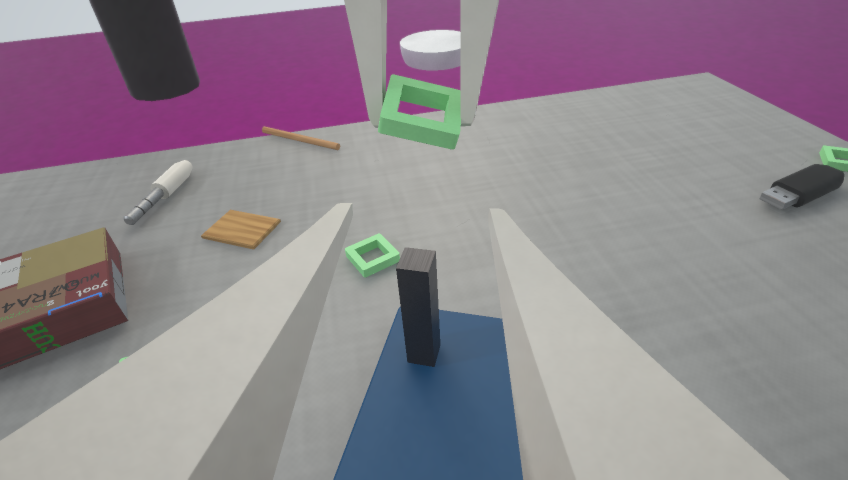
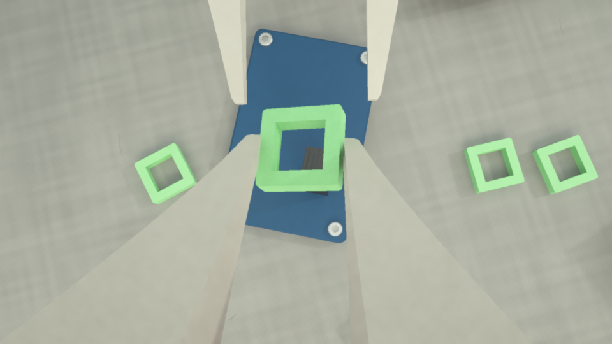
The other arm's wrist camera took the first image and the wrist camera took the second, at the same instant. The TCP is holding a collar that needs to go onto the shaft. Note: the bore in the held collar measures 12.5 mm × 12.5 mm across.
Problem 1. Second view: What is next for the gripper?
Tilt the collar's back end 15 deg right and 10 deg down in the image, pivoting on its lower end. Roll it 9 deg clockwise, as seen from its back end. Shift the collar 3.7 mm right and 4.7 mm up in the image. Then push it straight on.
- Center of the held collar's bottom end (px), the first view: (420, 119)
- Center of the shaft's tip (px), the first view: (416, 259)
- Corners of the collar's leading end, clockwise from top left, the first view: (388, 89), (458, 106), (454, 151), (377, 133)
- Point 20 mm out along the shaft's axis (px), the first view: (411, 207)
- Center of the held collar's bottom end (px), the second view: (304, 152)
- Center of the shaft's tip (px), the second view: (318, 163)
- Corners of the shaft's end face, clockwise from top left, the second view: (306, 145), (336, 151), (330, 181), (300, 175)
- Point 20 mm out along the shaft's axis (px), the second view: (318, 152)
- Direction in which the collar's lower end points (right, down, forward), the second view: [0.28, 0.32, 0.91]
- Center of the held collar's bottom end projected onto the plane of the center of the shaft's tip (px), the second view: (307, 177)
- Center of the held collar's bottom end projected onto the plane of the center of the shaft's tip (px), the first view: (428, 249)
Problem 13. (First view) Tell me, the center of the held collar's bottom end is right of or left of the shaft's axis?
Right
